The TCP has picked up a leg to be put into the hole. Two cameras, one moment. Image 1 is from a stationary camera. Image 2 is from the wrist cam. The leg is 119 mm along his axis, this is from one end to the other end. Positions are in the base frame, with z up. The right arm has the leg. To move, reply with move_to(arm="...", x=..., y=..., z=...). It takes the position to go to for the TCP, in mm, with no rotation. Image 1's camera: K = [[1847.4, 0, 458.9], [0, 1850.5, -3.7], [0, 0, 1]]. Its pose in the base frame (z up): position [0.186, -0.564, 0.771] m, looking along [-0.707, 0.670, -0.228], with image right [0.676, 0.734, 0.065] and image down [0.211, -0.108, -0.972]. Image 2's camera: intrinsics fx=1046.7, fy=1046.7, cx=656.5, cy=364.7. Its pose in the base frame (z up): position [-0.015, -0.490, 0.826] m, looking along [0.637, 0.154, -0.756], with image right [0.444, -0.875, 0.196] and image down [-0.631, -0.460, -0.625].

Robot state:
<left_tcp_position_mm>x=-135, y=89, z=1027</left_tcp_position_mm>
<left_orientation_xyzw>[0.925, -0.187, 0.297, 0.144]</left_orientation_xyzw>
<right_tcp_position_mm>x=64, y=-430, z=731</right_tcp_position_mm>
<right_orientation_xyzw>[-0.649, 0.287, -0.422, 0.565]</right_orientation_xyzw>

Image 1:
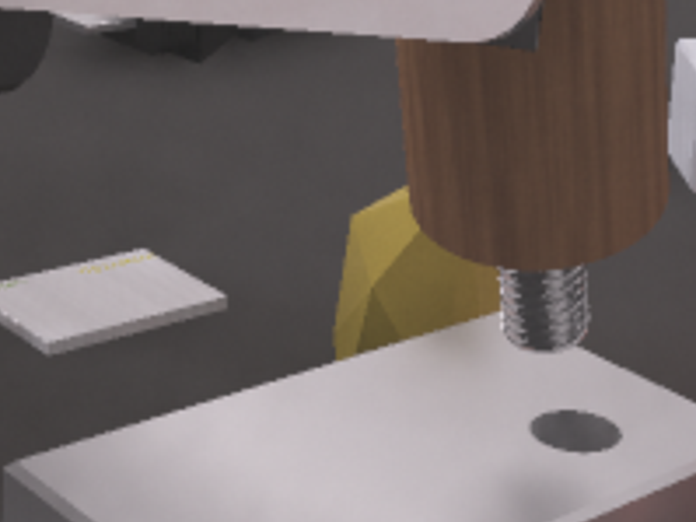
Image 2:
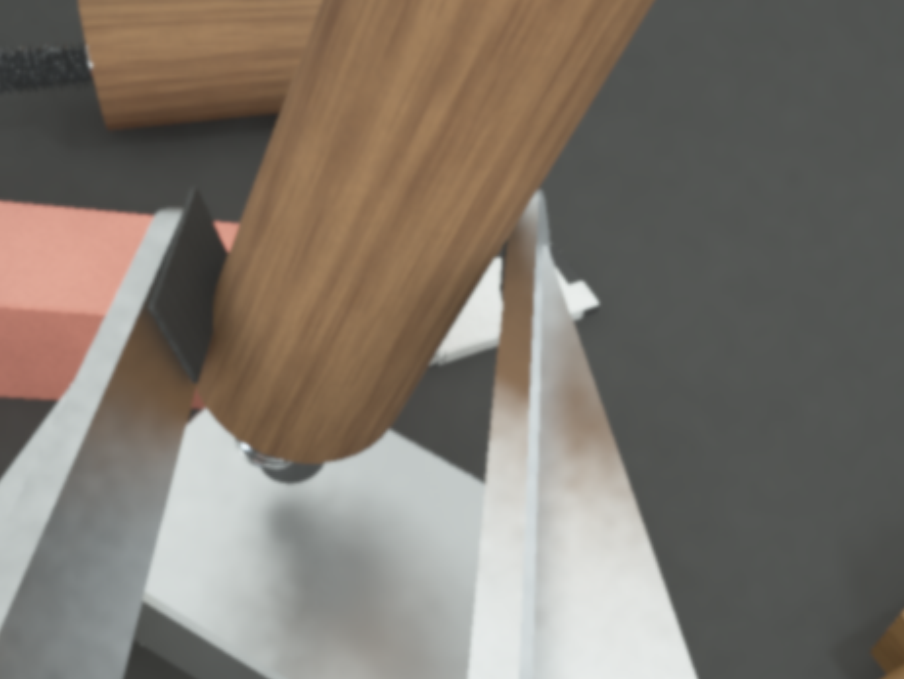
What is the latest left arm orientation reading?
[0.925, -0.187, 0.297, 0.144]
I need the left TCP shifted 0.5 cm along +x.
move_to(arm="left", x=-130, y=89, z=1027)
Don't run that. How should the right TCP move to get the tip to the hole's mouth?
move_to(arm="right", x=69, y=-429, z=720)
